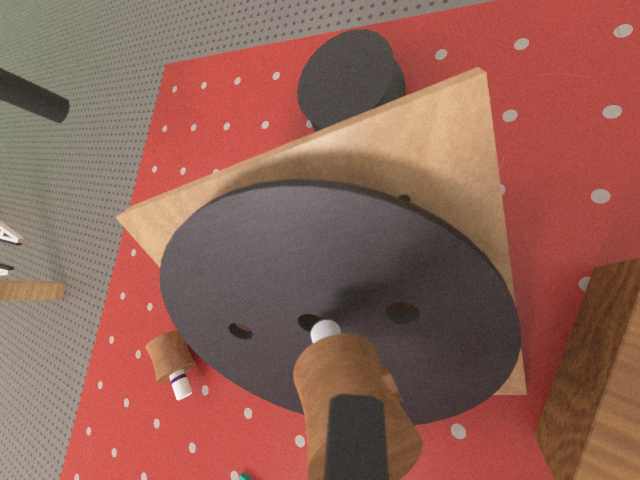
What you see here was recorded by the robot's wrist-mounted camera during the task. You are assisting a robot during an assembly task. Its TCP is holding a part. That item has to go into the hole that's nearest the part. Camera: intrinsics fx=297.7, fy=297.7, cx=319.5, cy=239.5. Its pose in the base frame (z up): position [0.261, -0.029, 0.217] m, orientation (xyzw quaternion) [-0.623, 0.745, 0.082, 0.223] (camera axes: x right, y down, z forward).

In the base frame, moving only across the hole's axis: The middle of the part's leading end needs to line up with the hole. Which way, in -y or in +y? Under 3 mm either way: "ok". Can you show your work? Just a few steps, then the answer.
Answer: Move right ≈ -6.7 mm, along [-0.39, -0.83, -0.40]
Move away from the camera ≈ 4.6 mm, along [-0.58, 0.55, -0.60]
y: -6.7 × -0.83 + 4.6 × 0.55 = 8.1 mm
=> +y

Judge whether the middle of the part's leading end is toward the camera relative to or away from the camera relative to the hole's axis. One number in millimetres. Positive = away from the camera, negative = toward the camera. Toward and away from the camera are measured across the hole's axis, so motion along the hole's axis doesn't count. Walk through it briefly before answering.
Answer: Tip at [325, 331], hole at [311, 323]
Gap along the axis ≈ 5.1 mm
Pushed straight in, it lands at [327, 321]
Its miss has a component of 6.1 px toward the camera
Scale that way ≈ 1.34 px/mm
Offset = 6.1 / 1.34 = 4.6 mm
=> -4.6

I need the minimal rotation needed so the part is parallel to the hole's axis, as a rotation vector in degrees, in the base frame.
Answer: [-19, -3, -19]

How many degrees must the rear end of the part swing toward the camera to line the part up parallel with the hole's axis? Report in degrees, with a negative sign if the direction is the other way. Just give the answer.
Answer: -18

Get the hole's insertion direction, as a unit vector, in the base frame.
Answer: [0.72, 0.00, -0.70]

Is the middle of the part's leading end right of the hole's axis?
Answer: Yes

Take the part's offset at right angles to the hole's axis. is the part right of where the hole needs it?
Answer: yes

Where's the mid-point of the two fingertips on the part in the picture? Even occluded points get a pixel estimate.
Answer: [356, 428]

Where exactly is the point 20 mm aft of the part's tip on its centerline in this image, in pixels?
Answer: [336, 365]

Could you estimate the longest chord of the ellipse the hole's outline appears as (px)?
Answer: 29

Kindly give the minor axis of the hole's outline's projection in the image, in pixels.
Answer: 17

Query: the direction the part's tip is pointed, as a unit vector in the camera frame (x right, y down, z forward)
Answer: [-0.20, -0.38, 0.90]

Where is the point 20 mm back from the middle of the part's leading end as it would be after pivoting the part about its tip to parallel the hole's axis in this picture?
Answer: [314, 373]
